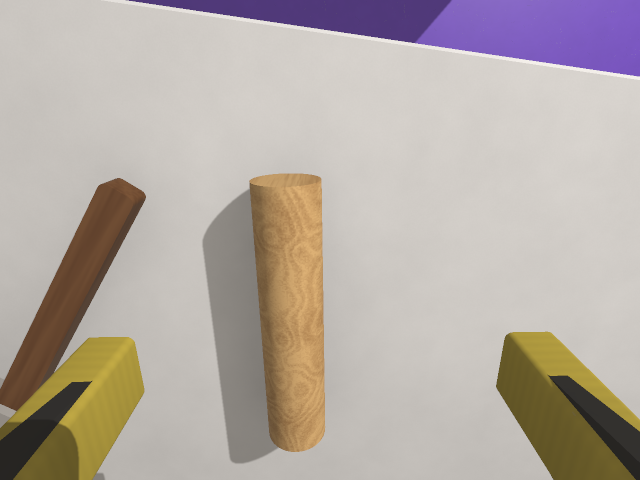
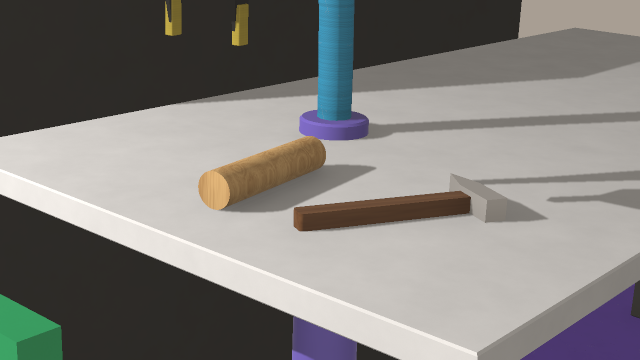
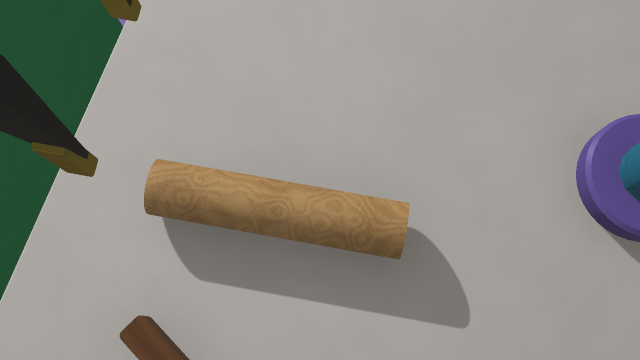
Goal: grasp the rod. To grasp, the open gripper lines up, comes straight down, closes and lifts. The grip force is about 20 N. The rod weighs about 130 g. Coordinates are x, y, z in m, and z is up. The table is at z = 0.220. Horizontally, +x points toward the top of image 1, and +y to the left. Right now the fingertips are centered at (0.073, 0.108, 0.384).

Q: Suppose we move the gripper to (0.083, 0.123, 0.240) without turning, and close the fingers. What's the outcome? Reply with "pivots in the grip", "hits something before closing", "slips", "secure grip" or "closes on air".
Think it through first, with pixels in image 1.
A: Open fingertips: (225, 178) and (356, 176)
Their height above the table: 0.020 m
Way in: clear.
The fingers overlap it by 0.019 m from their tips.
Width at the pads: 0.038 m
Once gripped, the pads press on it about 5° from head-on.
Weight: about 130 g
Center of mass: (292, 319), 0.087 m horizontally from the middle of where it's gripped
The pads can hold that.
Answer: secure grip
